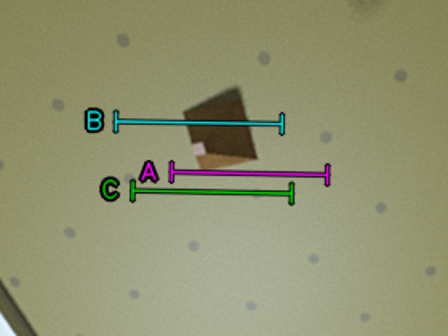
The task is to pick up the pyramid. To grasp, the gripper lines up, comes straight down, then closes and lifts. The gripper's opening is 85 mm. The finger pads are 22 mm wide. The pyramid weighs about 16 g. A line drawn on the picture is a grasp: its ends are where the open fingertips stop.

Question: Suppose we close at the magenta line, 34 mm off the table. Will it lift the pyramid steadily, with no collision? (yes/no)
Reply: no
